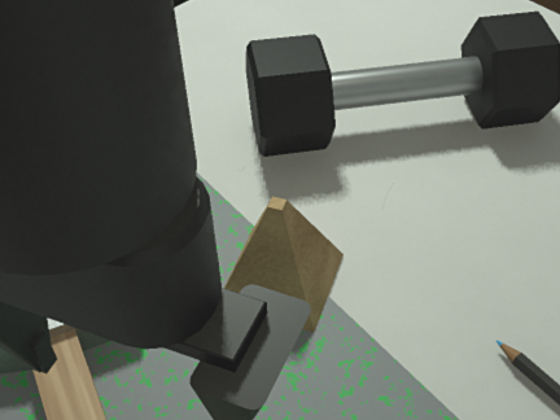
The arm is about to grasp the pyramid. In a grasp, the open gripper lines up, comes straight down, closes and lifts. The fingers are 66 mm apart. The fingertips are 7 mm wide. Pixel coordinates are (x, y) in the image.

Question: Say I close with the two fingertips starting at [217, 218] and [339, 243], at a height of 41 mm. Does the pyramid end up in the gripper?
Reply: Yes
